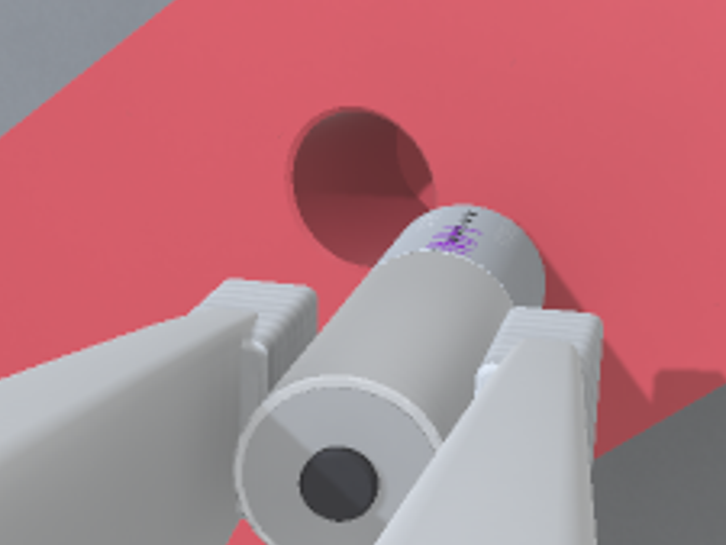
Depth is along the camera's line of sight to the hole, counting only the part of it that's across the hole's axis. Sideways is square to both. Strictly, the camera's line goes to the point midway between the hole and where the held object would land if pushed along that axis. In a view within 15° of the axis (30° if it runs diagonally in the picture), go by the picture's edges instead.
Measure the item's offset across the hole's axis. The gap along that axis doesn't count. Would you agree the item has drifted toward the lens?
Yes
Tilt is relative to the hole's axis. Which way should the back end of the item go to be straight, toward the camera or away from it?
Away from the camera, by 16°.
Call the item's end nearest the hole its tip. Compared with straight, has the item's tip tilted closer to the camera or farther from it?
Farther from the camera.
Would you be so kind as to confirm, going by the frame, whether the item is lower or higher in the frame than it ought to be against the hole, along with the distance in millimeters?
Lower, 11.4 mm
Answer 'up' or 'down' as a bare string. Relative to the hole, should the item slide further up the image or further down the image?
up
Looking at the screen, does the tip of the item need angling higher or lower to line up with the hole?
Lower
